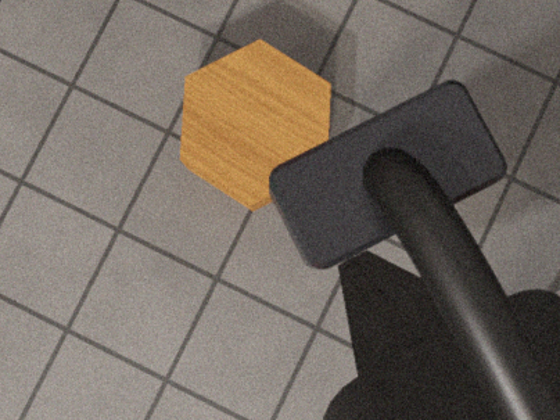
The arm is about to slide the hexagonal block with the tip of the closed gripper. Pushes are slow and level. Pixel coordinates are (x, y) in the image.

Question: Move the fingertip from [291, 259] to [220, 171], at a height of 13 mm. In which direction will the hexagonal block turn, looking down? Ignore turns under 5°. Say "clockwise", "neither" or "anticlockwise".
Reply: clockwise

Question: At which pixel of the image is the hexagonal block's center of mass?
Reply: [256, 128]

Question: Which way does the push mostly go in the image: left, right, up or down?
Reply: up
